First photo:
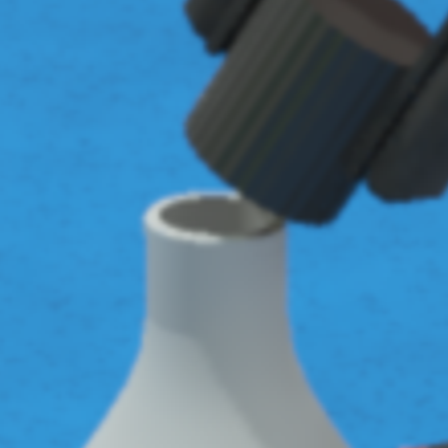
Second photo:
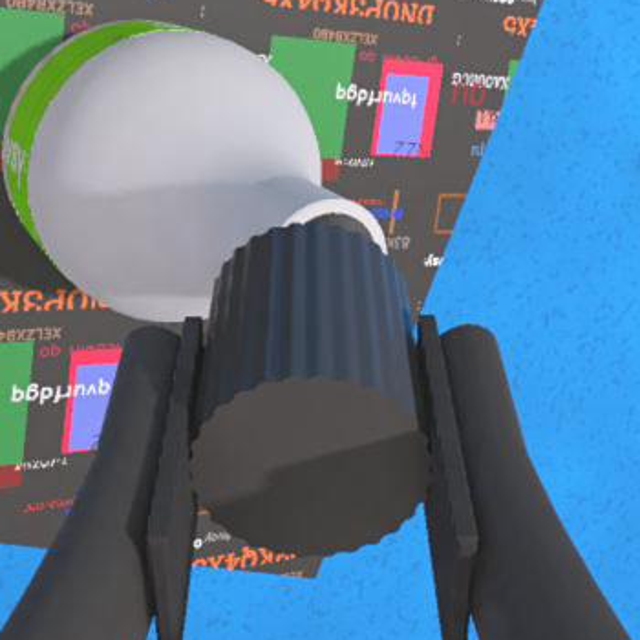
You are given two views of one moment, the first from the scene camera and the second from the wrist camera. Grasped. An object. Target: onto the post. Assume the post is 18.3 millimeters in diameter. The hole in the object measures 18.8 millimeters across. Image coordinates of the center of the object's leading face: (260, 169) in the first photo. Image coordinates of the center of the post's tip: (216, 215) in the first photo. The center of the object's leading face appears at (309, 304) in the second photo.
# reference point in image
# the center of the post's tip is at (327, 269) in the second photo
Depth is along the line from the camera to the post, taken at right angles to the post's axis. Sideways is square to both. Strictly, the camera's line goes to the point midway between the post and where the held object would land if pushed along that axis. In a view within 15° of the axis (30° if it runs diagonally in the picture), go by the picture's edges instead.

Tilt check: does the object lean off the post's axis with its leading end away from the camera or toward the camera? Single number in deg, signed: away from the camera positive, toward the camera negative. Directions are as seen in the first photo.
6
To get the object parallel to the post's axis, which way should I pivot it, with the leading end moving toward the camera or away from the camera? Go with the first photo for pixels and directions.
toward
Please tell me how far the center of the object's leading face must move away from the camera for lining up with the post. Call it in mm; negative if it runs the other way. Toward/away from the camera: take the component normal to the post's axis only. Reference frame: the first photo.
3.5
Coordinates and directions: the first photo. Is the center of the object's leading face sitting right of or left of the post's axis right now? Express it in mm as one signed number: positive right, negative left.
5.6
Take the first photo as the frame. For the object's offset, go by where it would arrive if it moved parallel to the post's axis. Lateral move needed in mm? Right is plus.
-5.6 mm
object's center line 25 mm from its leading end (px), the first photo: (363, 16)
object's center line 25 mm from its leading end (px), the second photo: (310, 466)
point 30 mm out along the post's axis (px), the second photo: (474, 361)
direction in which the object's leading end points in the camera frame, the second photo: [0.00, -0.45, 0.90]
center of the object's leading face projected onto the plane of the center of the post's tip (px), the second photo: (280, 284)
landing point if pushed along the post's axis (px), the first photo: (261, 225)
